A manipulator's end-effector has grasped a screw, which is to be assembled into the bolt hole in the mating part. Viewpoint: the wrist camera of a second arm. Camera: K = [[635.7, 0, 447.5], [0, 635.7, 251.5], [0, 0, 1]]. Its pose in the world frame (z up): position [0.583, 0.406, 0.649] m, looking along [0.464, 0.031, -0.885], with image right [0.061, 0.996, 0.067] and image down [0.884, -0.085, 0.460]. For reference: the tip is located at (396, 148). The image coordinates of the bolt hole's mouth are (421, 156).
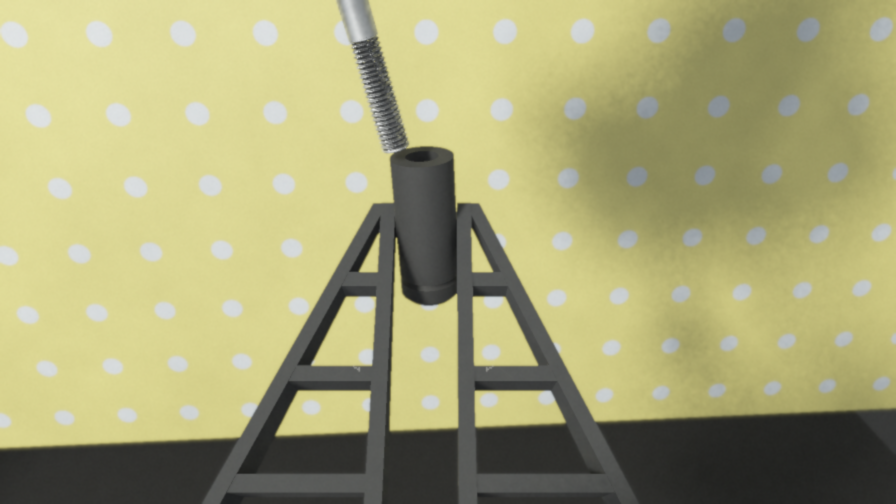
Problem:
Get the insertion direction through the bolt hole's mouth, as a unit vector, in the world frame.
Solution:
[1.00, -0.02, 0.00]
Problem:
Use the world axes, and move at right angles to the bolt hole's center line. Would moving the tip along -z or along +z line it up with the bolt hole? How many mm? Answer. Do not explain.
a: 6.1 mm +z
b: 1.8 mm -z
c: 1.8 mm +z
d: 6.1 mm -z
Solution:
b
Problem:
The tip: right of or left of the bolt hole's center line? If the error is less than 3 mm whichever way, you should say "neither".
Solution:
Left
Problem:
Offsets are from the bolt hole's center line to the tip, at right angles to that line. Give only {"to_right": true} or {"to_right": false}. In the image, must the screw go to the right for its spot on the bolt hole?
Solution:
{"to_right": true}
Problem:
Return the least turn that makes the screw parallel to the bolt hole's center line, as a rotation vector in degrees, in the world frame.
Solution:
[0, 1, -11]
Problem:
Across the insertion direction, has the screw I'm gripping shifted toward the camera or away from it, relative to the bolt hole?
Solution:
It has shifted toward the camera.
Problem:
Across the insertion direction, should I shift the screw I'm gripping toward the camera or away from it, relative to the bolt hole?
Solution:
I should shift it away from the camera.
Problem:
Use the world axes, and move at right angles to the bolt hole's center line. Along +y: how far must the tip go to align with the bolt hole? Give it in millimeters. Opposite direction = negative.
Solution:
4.3
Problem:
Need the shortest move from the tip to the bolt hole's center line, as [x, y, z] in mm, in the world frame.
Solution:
[0.1, 4.3, -1.8]
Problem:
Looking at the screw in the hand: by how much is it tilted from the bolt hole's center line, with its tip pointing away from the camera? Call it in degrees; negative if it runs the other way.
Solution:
-1
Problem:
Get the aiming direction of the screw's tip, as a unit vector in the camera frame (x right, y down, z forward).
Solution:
[0.24, 0.86, 0.45]
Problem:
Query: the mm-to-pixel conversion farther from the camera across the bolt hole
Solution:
1.9
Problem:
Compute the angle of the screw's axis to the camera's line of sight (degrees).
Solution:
74
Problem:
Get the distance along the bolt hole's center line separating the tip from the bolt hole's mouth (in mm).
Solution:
2.4
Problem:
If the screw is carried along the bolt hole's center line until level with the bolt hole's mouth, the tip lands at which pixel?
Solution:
(397, 161)
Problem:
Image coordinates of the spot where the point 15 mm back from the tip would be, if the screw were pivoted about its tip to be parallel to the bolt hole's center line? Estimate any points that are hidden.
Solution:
(388, 57)
